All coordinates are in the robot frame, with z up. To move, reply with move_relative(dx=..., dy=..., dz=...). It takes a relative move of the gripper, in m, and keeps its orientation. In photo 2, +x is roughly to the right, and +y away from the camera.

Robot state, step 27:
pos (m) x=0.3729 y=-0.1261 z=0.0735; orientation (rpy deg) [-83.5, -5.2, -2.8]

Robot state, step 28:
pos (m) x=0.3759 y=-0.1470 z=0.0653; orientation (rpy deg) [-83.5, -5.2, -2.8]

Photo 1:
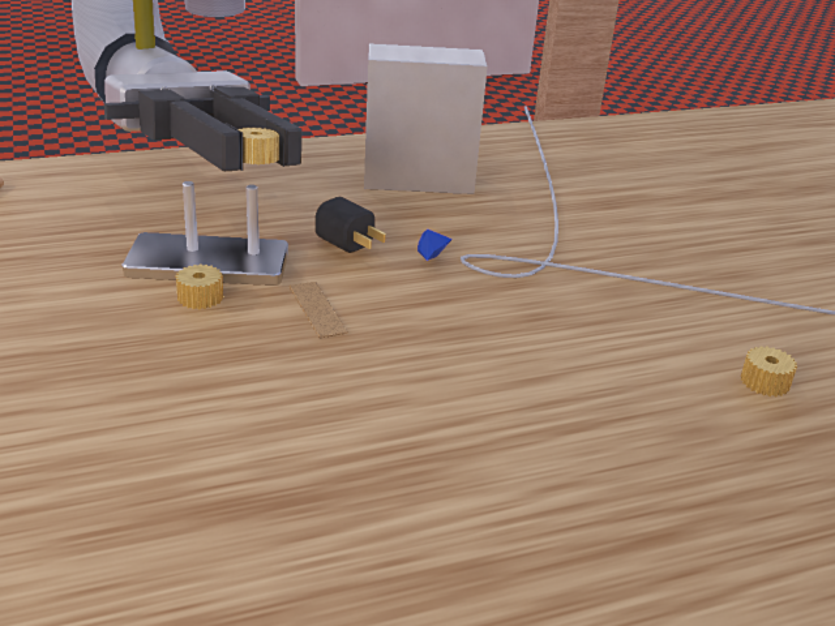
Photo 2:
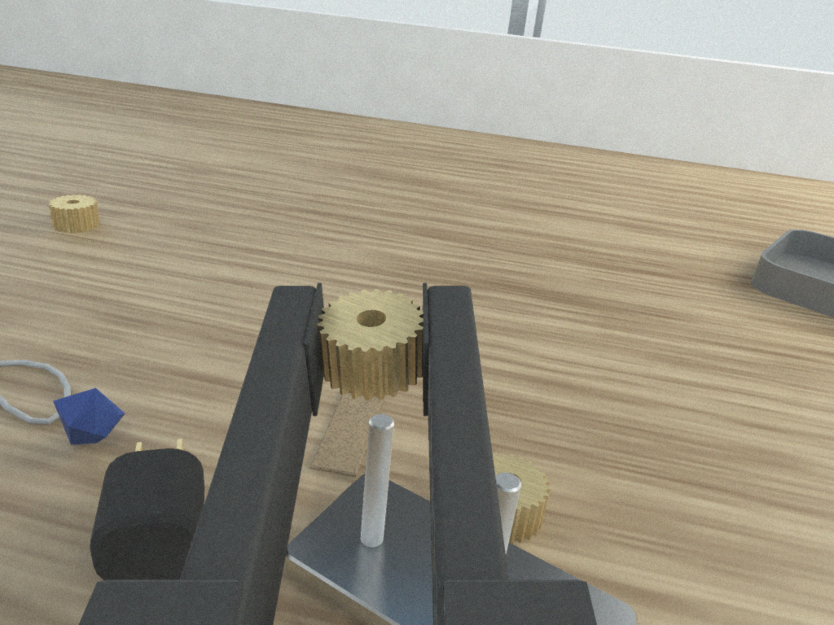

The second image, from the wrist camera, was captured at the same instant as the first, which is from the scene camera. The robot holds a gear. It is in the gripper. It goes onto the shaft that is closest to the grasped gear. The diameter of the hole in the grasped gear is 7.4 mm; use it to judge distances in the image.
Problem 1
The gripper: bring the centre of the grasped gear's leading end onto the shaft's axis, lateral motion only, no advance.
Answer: move_relative(dx=0.0034, dy=-0.0001, dz=0.0000)
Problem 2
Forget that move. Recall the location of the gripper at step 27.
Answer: x=0.3729 y=-0.1261 z=0.0735
